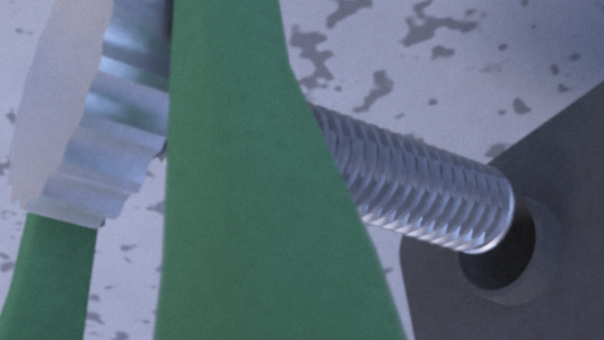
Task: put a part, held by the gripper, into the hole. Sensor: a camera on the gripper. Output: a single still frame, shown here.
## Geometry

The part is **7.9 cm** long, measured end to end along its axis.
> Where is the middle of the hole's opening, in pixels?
(495, 243)
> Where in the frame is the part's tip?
(478, 210)
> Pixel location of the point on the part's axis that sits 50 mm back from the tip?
(233, 130)
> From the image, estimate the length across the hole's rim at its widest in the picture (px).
96 px
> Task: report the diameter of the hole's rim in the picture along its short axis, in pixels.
74 px
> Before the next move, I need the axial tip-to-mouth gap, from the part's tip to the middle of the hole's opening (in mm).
5 mm
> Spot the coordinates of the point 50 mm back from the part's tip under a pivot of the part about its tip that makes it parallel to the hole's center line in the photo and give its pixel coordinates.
(232, 107)
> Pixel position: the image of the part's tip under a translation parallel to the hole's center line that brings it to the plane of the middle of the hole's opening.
(500, 219)
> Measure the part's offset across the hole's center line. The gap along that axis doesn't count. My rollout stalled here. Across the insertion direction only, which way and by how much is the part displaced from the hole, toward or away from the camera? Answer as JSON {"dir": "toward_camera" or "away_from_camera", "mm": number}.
{"dir": "away_from_camera", "mm": 1}
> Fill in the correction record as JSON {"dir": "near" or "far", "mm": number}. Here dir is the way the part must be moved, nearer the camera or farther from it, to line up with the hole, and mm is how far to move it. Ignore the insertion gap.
{"dir": "near", "mm": 1}
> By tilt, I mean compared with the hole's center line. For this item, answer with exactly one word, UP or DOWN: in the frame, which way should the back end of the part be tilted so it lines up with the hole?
UP
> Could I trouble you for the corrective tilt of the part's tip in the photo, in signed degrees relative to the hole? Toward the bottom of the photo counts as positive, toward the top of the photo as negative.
+4°
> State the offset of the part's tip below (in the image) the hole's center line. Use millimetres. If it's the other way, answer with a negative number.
-4
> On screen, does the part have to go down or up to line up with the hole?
Down
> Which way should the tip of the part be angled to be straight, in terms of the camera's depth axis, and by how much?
Toward the camera, 4°
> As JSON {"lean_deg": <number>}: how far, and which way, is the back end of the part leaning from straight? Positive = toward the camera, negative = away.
{"lean_deg": 4}
